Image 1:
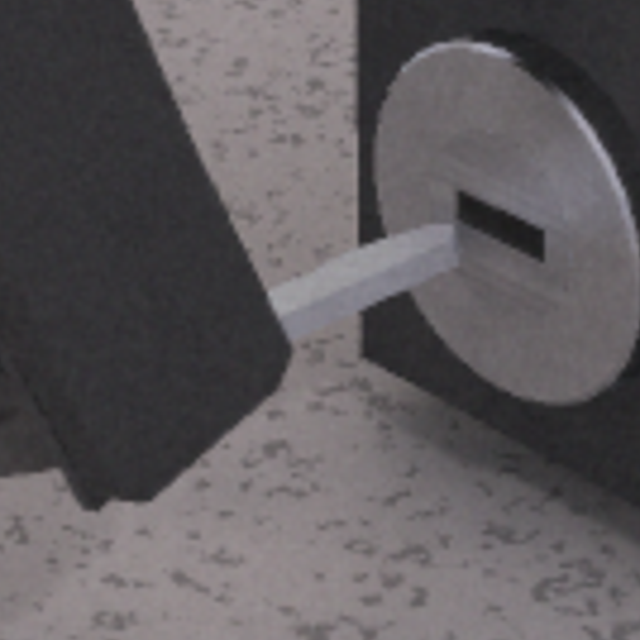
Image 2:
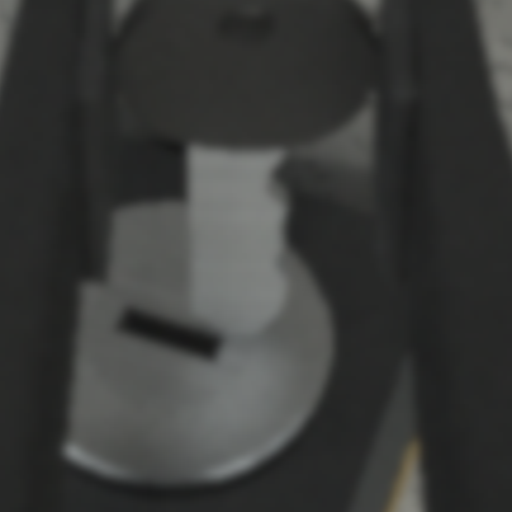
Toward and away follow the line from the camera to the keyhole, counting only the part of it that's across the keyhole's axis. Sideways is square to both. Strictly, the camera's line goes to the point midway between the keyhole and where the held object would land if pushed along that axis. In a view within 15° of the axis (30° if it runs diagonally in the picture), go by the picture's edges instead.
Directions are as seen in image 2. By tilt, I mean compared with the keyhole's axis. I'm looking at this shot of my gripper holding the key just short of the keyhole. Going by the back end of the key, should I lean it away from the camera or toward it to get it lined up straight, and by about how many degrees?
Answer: Toward the camera, 2.0°
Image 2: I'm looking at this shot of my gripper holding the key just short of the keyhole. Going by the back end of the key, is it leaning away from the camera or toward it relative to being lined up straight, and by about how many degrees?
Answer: Away from the camera, 2.0°
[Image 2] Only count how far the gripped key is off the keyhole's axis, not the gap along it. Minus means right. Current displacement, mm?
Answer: -6 mm
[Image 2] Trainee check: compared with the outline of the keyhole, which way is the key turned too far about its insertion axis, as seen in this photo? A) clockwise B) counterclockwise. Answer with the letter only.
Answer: B
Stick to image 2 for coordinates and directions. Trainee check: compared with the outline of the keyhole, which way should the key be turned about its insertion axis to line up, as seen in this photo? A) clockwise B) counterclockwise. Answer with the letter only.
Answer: A
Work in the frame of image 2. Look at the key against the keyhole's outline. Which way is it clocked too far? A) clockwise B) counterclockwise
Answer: B
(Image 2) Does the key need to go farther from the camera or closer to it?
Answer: Closer to the camera, by 1 mm.
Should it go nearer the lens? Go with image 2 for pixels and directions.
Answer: Yes
